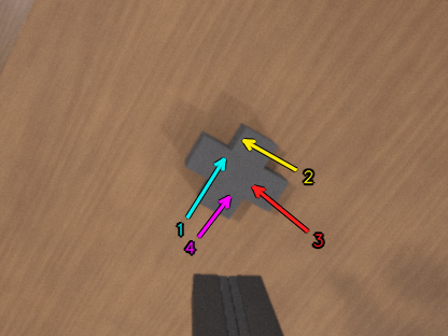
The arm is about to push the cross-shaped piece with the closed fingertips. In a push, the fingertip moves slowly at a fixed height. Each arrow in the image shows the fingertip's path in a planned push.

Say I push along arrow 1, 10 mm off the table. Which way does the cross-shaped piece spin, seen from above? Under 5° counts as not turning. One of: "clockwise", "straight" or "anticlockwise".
clockwise

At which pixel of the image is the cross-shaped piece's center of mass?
[235, 171]

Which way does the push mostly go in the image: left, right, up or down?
up

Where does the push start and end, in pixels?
From [187, 216] to [223, 159]
